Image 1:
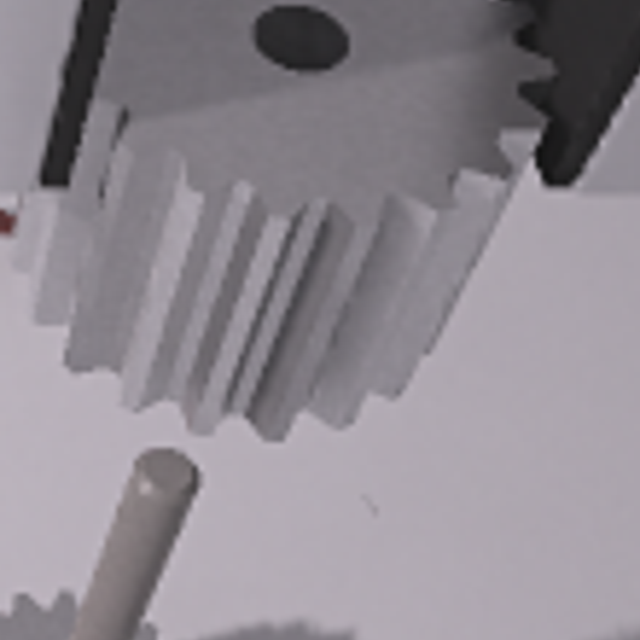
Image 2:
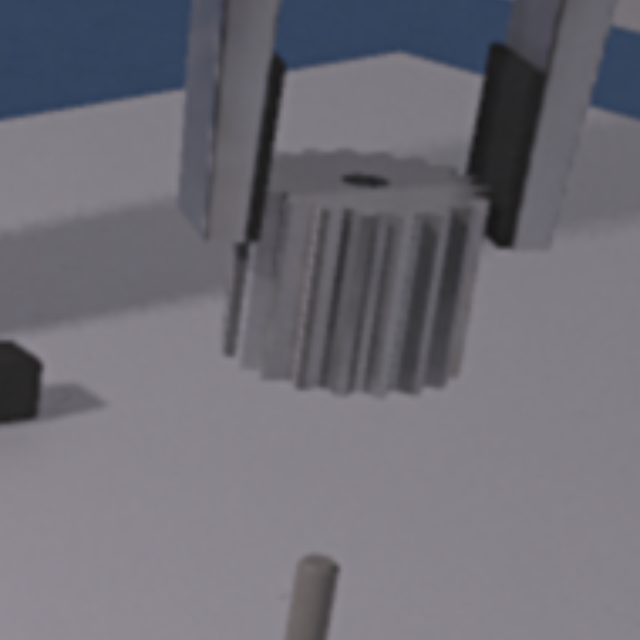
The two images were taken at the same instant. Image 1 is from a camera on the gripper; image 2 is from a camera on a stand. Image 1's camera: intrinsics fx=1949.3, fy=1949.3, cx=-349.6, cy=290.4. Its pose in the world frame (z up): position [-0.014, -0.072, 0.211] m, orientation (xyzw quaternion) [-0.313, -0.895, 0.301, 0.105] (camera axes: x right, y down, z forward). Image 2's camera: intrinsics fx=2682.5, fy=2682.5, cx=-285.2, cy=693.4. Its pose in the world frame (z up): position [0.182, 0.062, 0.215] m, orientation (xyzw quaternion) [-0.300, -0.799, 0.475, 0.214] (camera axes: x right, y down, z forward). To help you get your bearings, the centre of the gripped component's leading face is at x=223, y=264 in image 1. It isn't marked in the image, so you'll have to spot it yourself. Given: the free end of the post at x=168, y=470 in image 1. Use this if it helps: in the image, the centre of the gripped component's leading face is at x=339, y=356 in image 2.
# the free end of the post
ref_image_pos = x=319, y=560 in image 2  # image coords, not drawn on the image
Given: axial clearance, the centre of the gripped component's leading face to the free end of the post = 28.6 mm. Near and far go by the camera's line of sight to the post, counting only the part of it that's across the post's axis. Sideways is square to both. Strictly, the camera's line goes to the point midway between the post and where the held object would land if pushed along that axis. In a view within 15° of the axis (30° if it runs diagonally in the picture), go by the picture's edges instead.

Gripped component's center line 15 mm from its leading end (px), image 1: x=272, y=121
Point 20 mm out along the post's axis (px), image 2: x=344, y=418
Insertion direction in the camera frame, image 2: [-0.06, 0.89, 0.46]
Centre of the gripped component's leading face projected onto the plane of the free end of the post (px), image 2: x=303, y=562
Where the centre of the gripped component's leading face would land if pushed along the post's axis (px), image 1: x=142, y=477
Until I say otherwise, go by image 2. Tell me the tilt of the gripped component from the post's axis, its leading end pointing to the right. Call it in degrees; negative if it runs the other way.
1
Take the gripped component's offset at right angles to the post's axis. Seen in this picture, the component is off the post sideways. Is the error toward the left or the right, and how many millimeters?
Toward the left, 1.9 mm
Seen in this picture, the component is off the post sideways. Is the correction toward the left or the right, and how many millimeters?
Toward the right, 1.9 mm
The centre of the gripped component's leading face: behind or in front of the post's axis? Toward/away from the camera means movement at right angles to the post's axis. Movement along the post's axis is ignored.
In front
